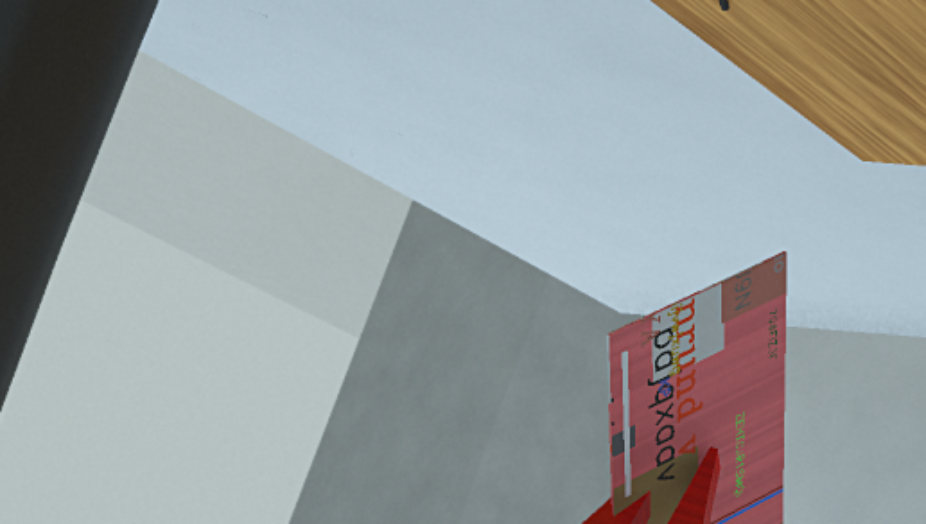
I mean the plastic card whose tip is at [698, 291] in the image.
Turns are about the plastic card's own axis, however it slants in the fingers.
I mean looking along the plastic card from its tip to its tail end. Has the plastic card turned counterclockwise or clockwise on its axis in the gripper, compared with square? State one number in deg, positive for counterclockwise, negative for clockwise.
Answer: -25
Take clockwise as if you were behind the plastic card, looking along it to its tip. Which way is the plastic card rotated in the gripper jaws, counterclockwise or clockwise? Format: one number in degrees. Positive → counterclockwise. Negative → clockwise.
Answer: 25
